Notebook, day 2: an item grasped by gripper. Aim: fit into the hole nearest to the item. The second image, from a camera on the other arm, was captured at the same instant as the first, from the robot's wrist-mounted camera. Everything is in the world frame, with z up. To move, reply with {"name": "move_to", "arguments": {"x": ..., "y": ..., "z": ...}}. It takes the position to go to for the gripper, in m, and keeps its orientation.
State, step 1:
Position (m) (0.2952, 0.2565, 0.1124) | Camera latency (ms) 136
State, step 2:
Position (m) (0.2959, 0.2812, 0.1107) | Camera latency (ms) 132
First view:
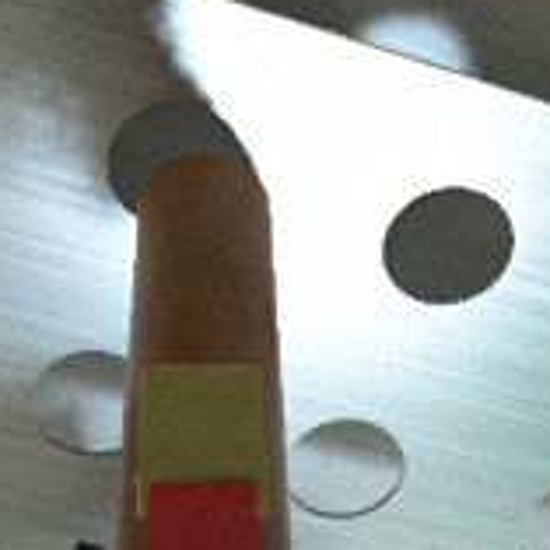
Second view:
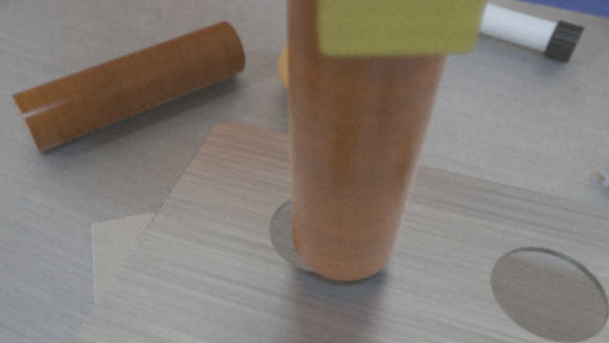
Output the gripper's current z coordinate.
0.1107 m
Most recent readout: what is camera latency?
132 ms
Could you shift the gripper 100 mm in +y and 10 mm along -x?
{"name": "move_to", "arguments": {"x": 0.2859, "y": 0.3812, "z": 0.1107}}
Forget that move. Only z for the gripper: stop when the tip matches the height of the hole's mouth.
{"name": "move_to", "arguments": {"x": 0.2959, "y": 0.2812, "z": 0.1050}}
